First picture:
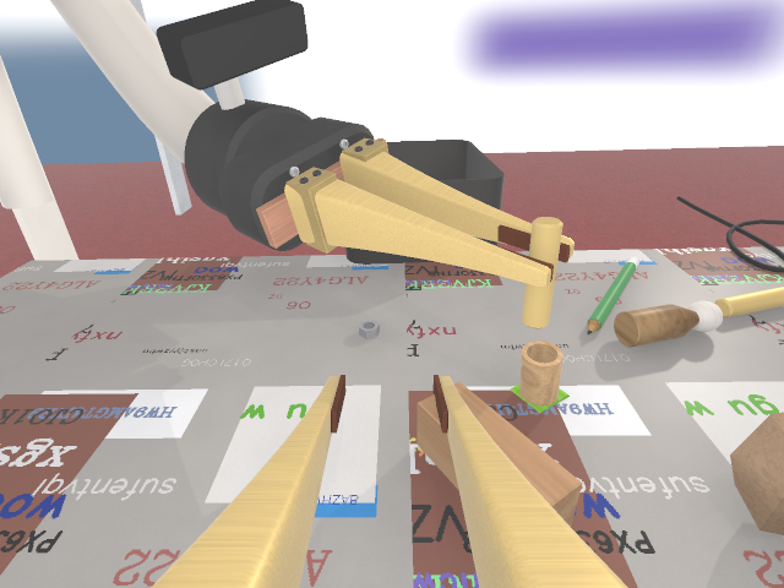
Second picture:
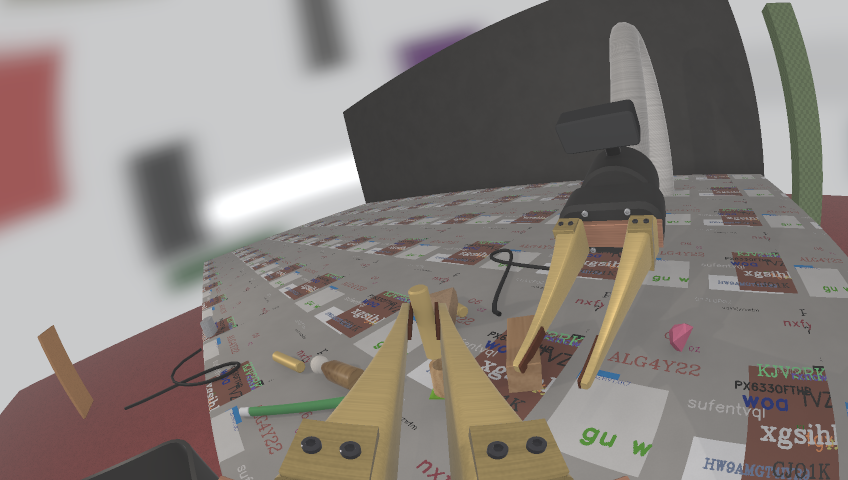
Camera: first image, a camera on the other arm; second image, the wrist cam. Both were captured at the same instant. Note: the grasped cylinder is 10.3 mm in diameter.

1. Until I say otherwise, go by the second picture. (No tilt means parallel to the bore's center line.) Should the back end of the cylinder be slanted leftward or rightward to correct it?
It should be slanted rightward.
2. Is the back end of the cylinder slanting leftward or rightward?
It slants leftward.
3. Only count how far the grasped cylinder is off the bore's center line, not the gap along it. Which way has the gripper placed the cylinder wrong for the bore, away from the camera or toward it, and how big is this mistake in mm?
Toward the camera, 5 mm.
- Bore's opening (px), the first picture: [542, 353]
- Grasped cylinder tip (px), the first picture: [534, 323]
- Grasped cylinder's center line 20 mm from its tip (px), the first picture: [540, 278]
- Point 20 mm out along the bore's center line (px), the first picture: [545, 312]
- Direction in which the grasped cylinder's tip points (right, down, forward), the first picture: [0.04, 0.89, 0.46]
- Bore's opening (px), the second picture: [442, 364]
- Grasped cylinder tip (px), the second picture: [435, 355]
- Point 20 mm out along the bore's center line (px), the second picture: [437, 337]
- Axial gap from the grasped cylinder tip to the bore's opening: 11 mm
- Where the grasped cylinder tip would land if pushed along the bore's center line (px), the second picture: [438, 370]
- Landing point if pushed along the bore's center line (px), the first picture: [533, 345]
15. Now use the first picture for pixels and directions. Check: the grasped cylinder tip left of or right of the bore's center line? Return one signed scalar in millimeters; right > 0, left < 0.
-4
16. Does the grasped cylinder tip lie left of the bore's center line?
Yes
